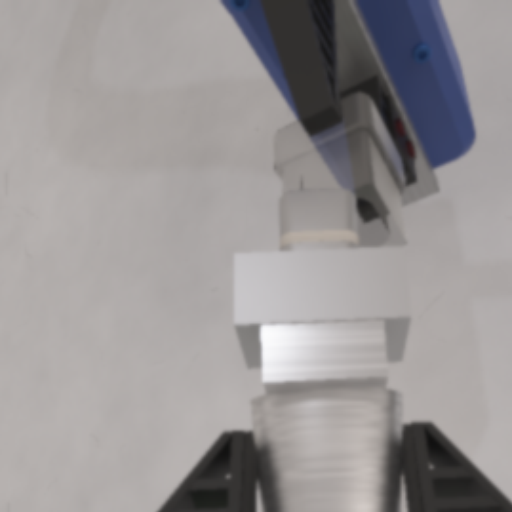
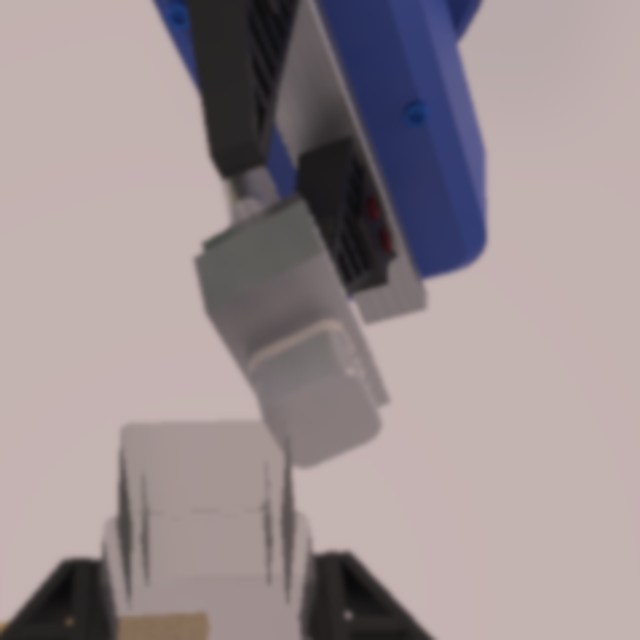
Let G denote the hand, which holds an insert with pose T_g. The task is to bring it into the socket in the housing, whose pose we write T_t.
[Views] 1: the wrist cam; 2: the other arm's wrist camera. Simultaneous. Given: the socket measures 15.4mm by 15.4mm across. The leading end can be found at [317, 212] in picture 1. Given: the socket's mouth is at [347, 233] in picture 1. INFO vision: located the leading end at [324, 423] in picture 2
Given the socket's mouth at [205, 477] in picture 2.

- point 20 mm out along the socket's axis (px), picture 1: [354, 310]
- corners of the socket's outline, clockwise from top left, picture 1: [297, 223], [365, 194], [394, 242], [330, 267]
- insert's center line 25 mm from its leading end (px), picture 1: [323, 333]
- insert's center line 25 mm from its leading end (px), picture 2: [289, 313]
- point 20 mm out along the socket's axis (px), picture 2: [202, 370]
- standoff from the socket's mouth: 8.4 mm
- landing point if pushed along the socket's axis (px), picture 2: [329, 470]
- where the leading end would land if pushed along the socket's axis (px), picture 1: [315, 179]
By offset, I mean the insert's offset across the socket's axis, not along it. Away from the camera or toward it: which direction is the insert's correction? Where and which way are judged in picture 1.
Away from the camera.
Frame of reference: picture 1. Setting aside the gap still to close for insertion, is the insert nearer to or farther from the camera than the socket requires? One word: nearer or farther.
nearer
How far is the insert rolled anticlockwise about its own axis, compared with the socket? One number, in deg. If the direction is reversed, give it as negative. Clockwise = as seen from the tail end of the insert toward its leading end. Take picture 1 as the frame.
-25
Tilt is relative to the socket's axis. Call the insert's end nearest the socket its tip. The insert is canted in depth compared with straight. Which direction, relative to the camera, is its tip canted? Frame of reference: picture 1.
Toward the camera
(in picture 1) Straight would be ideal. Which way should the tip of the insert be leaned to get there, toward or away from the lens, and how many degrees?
Away from the lens, 8°
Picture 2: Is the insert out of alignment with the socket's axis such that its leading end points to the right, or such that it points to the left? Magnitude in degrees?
7° right
